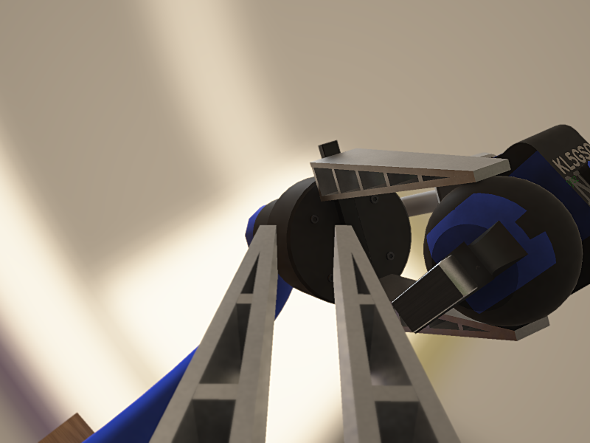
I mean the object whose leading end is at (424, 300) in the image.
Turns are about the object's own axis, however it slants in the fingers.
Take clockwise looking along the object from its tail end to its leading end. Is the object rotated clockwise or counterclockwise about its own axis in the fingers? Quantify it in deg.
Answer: 29° clockwise
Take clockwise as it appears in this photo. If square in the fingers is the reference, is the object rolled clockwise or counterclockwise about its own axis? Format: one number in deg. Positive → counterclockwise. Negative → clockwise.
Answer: 29
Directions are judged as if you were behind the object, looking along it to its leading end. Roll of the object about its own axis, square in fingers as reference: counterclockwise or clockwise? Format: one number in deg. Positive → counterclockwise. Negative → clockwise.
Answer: -29
